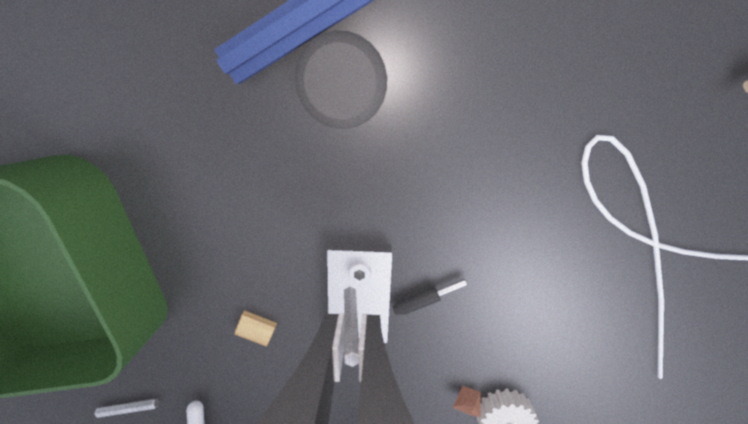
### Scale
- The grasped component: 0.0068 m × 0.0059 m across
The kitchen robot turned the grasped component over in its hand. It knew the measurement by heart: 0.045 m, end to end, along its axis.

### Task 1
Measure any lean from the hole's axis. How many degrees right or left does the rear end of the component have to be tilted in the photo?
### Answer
6° left.
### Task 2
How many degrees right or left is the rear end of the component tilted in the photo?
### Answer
6° right.
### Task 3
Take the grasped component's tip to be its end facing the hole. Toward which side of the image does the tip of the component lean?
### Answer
Left
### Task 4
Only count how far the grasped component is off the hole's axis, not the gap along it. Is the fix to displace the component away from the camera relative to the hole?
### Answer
Yes
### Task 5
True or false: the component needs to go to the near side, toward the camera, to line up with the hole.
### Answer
False
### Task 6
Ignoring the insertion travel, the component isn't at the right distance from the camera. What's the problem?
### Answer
It's too close to the camera.
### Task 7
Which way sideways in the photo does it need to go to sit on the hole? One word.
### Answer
right
